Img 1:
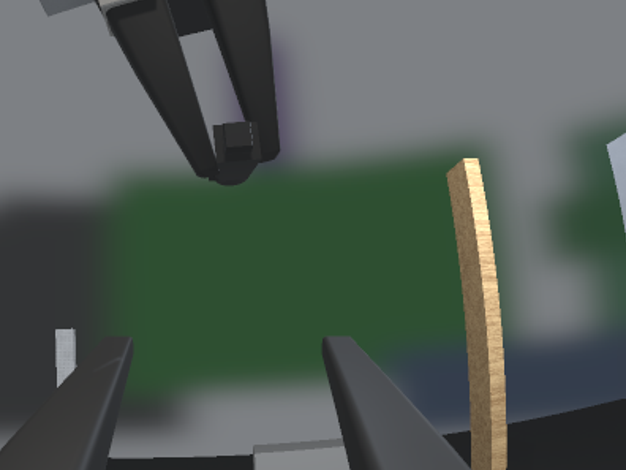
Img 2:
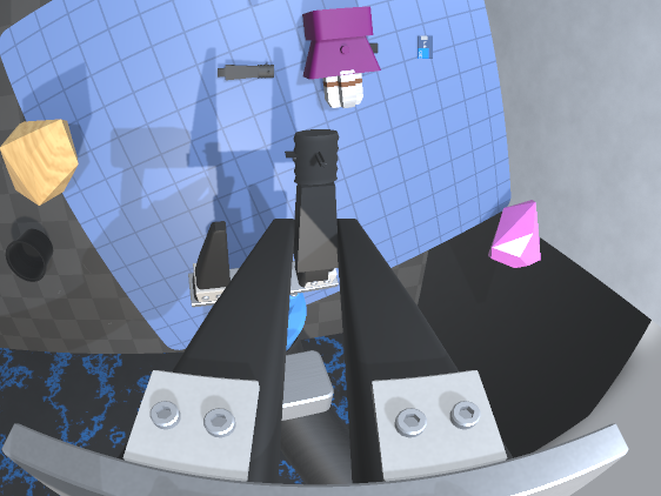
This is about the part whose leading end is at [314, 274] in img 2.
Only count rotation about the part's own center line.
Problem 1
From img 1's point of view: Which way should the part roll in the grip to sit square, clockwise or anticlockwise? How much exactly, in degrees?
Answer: anticlockwise, 11°
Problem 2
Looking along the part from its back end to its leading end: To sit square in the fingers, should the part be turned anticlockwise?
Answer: no
